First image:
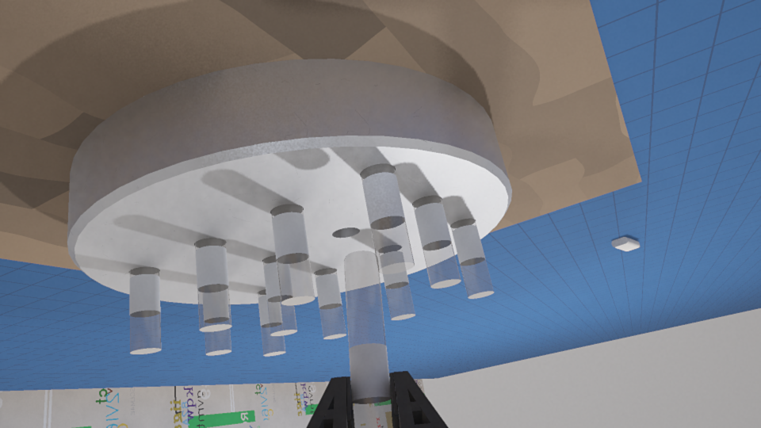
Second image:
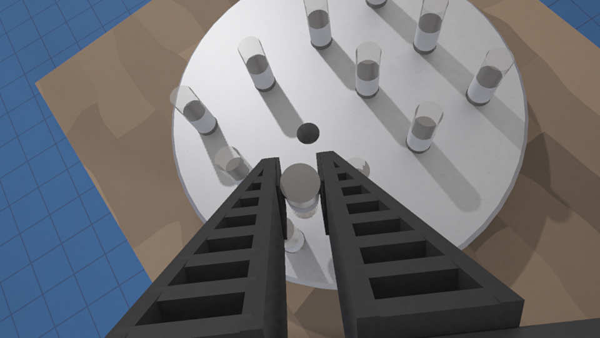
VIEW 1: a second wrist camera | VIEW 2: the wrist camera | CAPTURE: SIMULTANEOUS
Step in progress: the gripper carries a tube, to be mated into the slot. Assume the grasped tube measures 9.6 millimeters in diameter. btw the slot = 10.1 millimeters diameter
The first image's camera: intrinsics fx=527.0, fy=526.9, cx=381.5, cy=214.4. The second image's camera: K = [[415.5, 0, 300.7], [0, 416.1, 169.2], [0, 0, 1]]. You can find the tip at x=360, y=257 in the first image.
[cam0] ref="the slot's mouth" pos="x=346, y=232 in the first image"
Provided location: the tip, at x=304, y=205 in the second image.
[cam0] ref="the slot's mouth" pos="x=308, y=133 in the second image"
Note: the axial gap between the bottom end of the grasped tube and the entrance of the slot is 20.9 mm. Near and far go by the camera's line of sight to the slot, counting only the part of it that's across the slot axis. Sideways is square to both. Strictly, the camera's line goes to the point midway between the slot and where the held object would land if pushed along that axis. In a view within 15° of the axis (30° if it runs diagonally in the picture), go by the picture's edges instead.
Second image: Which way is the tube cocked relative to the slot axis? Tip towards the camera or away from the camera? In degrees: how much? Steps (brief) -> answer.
If it were straight, the tube would be seen about 14° from end-on
It's seen about 6° from end-on
Its tail end leans 14 - 6 = 8° towards the camera, so its tip points away from the camera
Answer: away, 8°

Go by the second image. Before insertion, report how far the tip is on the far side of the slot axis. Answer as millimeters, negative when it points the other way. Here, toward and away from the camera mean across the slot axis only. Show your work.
The second image: tip at x=304, y=205, slot at x=308, y=133
The first image: tip at x=360, y=257, slot at x=346, y=232
Let g be the gap along the axis, d the offset away from the second image's camera, and s the offset to the right in the second image
s ≈ -11.8 mm
In the second image it looks -24.2 mm out along the axis: 0.39 g + 0.92 d + 0.08 s = -24.2
In the first image it looks 7.4 mm out along the axis: 0.94 g + 0.33 d + 0.08 s = 7.4
Solving: g = 20.9 mm, d = -34.1 mm
Answer: -34.1

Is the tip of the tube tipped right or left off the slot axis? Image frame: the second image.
left
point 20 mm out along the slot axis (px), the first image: x=354, y=286
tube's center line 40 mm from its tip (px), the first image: x=372, y=407
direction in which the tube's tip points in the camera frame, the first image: [-0.09, -0.88, 0.47]
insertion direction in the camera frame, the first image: [-0.18, -0.92, 0.36]
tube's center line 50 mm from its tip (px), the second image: x=300, y=183
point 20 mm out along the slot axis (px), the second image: x=302, y=114
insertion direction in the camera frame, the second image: [0.13, 0.29, 0.95]
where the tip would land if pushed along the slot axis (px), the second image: x=311, y=216
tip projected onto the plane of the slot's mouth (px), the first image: x=349, y=189
